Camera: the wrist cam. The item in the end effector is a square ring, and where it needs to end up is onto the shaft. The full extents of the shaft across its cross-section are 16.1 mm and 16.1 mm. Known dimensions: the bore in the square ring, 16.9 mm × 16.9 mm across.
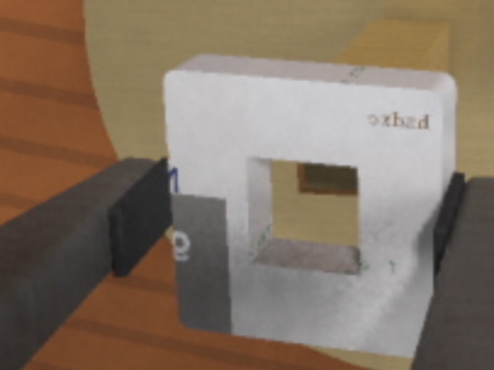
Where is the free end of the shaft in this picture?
(339, 155)

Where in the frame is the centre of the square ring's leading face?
(323, 192)

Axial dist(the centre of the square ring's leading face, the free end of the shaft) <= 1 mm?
No

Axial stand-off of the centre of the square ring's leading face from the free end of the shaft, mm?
11.9 mm

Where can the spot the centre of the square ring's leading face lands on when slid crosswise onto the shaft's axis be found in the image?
(316, 185)

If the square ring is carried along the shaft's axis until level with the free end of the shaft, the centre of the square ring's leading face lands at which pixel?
(345, 161)

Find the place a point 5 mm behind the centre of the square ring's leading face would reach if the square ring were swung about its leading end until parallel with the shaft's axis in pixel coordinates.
(312, 206)

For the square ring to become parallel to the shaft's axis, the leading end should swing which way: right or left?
Left

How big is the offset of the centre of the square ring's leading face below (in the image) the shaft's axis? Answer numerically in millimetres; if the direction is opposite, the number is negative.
1.0

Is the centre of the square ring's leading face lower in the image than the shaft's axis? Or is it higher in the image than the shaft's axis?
Lower

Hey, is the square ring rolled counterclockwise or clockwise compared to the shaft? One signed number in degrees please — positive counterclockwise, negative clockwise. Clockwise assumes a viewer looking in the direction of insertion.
-1

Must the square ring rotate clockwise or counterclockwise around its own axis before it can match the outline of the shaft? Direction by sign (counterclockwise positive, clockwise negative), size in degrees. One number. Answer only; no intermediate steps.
1
